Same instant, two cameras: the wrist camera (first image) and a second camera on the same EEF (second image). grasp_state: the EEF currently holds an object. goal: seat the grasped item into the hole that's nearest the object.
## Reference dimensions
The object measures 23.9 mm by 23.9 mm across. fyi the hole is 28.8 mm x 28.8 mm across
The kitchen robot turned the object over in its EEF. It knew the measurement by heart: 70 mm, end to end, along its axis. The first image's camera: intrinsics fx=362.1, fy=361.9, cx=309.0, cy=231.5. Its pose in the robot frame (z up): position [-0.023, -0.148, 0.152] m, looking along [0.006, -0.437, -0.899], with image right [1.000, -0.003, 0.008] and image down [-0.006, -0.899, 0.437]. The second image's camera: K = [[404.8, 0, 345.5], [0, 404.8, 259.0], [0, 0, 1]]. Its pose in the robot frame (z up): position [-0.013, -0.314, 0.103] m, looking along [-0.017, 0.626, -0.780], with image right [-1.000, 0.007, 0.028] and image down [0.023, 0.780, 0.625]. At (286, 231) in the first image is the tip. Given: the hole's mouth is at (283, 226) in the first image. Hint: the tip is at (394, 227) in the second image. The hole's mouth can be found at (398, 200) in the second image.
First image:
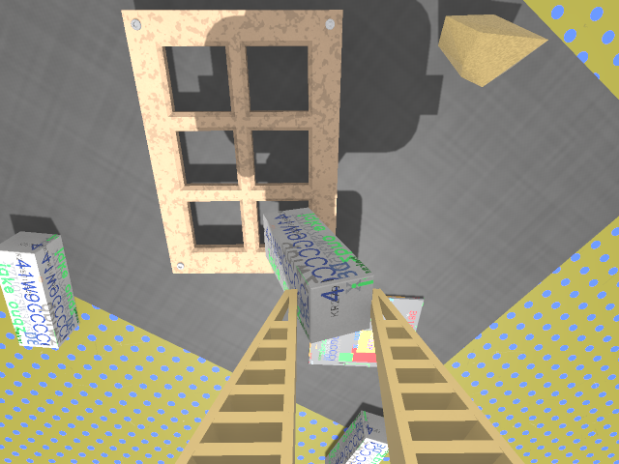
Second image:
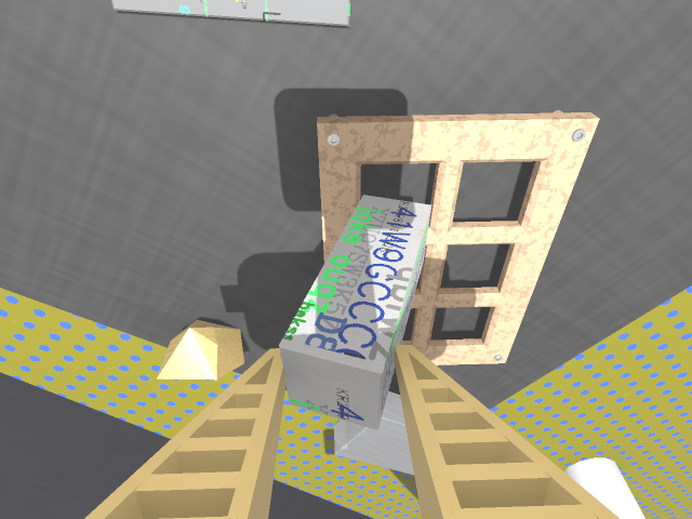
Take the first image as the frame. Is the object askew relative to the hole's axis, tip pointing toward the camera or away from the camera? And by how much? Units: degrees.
Away, 3°
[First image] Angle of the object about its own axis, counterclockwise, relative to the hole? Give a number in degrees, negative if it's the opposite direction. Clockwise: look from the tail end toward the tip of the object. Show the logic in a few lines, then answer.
Across its tip, its midline runs from (264, 234) to (308, 228)
Matched to the hole, that would run from (264, 234) to (308, 228)
So it's rolled about 0°
Final answer: 0
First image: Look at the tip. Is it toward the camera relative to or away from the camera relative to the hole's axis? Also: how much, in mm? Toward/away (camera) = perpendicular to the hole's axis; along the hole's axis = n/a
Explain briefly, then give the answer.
The first image: tip at (286, 231), hole at (283, 226)
The second image: tip at (394, 227), hole at (398, 200)
Let g be the gap along the axis, d the offset away from the first image's camera, and s the offset to the right in the first image
s ≈ 2.2 mm
In the first image it looks 2.4 mm out along the axis: 0.43 g + 0.9 d - 0.01 s = 2.4
In the second image it looks 9.1 mm out along the axis: 0.53 g - 0.78 d - 0.35 s = 9.1
Solving: g = 13.3 mm, d = -3.6 mm
Final answer: Toward, 3.6 mm
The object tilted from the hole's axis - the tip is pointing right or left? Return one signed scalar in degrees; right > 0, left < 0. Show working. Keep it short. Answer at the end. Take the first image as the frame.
Tip at (286, 231)
50 mm back along its center line: (321, 281)
If it were straight, that would be at (280, 286)
The difference has a component of 40.6 px right
At about 2.49 px/mm, that's 40.6 / 2.49 = 16.3 mm
Its tail end leans asin(16.3 / 50) = 19° that way, so its tip points left
Final answer: -19
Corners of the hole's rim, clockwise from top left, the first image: (255, 202), (308, 202), (308, 248), (258, 249)
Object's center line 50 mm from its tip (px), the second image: (355, 328)
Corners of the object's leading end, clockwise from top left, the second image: (363, 194), (431, 204), (423, 259), (362, 248)
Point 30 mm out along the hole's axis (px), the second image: (409, 248)
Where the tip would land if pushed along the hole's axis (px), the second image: (390, 208)
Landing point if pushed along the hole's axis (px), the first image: (287, 220)
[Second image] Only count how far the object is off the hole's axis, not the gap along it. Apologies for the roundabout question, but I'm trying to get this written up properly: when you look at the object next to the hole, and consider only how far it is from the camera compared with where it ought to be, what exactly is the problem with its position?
It's too far from the camera
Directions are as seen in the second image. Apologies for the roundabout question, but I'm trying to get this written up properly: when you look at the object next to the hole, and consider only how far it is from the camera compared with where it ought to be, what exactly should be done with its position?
Move it closer to the camera
